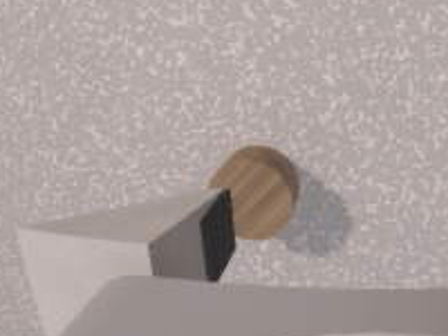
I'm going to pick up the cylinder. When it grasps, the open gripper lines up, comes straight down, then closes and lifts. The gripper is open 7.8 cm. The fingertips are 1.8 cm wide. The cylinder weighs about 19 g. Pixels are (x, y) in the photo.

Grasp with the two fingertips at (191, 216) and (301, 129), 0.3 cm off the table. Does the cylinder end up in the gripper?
Yes
